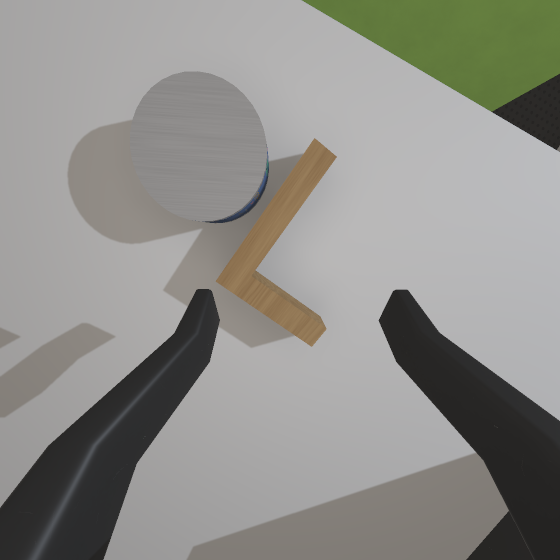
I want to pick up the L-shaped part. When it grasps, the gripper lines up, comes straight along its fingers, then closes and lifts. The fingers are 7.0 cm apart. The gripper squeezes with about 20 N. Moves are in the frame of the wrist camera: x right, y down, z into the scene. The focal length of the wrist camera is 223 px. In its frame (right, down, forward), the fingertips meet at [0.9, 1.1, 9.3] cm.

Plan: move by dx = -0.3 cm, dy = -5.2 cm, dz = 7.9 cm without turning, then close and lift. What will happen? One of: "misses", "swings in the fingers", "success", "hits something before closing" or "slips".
hits something before closing

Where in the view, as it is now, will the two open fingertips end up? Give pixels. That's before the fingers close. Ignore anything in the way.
[241, 227] and [332, 227]
